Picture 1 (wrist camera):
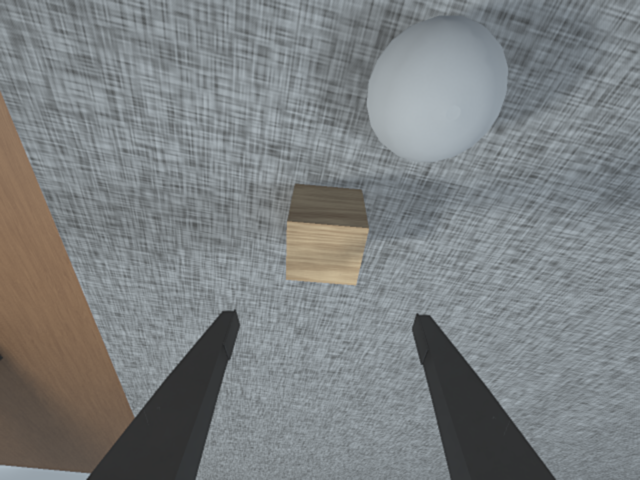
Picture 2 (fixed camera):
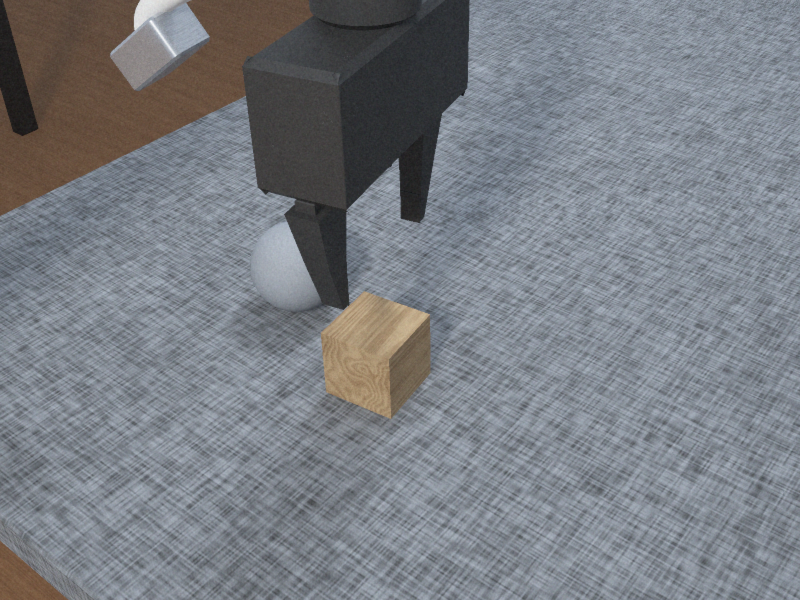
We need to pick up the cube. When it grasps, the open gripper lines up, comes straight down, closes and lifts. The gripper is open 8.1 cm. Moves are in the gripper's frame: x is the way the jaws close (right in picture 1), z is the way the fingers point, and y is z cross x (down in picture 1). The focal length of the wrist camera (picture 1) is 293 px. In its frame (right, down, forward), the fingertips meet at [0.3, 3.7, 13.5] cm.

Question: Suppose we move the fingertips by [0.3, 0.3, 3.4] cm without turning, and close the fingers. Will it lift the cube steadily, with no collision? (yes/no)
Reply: no
